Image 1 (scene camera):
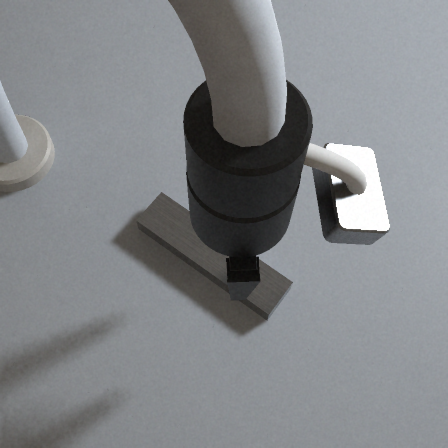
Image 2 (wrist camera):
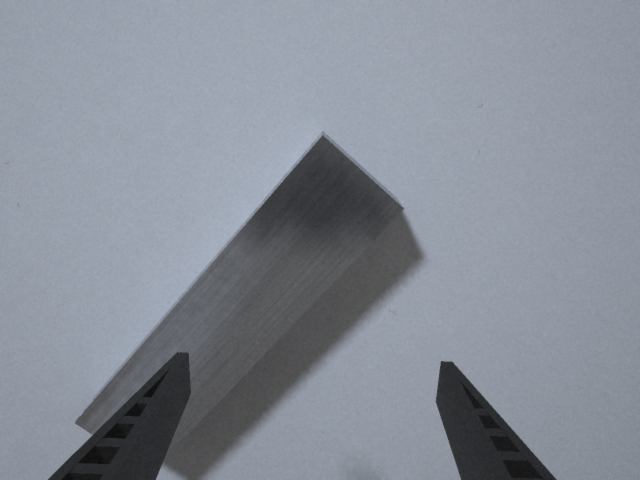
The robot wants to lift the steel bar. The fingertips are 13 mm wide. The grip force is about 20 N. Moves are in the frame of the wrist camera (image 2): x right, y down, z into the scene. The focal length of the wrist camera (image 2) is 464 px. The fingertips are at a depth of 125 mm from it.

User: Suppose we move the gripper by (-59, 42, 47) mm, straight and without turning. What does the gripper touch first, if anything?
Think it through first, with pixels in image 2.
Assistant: Path of the gripper's tip: (314, 377) to (157, 452)
Height above the table: 86 mm to 53 mm
Nothing is in the way.
Answer: Nothing
